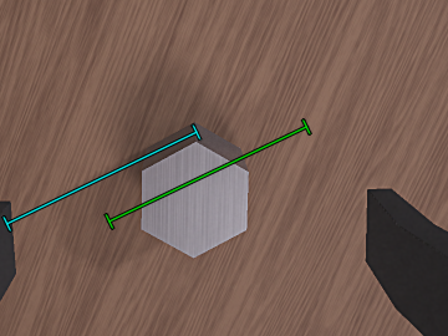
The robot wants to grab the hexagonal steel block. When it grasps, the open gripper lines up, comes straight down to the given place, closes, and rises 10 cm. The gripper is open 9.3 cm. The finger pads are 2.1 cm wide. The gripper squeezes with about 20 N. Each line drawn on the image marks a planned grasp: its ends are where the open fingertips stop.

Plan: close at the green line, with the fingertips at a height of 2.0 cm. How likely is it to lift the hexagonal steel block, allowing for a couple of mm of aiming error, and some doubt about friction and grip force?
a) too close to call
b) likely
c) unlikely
b
